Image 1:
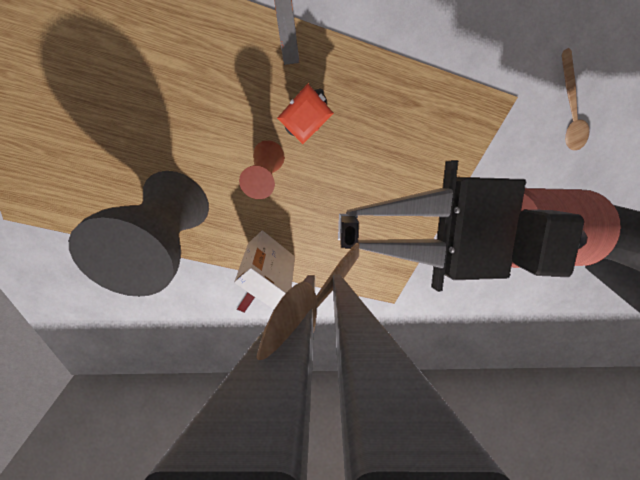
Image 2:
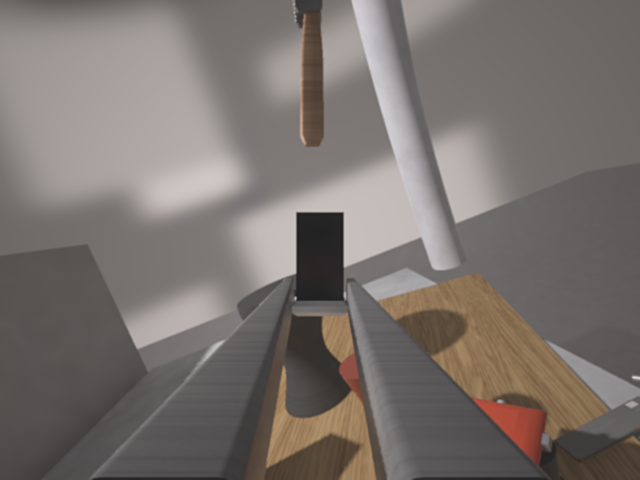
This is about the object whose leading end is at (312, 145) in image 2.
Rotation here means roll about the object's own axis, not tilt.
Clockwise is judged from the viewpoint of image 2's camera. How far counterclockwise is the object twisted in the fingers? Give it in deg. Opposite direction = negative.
0.1
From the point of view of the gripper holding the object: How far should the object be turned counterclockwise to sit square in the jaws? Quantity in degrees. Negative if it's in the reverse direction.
0.1
